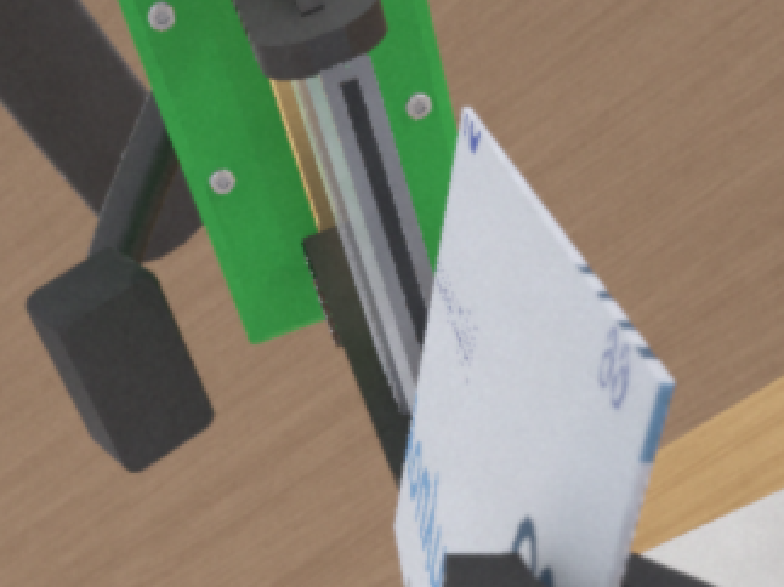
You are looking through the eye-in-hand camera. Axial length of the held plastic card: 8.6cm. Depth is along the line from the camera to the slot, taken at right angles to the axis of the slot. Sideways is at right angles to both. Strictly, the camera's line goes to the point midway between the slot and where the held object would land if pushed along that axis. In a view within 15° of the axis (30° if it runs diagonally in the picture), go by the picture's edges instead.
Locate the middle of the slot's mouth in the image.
(414, 298)

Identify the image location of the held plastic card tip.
(429, 335)

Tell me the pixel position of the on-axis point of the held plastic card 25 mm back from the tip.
(453, 412)

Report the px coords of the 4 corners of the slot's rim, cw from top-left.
(340, 86), (358, 79), (477, 481), (462, 486)

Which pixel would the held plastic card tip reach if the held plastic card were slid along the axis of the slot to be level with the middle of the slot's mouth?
(420, 320)

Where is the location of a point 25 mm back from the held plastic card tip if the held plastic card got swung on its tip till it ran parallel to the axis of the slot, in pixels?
(467, 400)

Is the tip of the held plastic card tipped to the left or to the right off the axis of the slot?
right

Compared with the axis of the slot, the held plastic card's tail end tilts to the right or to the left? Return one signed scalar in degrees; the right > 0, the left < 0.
-4.5

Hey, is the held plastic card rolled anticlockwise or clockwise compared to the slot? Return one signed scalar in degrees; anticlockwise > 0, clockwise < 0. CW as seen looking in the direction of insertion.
-24.6

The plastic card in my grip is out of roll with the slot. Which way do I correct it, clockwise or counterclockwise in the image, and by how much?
Counterclockwise, by 24.6°.

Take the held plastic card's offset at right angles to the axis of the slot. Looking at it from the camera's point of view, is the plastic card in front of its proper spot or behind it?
behind
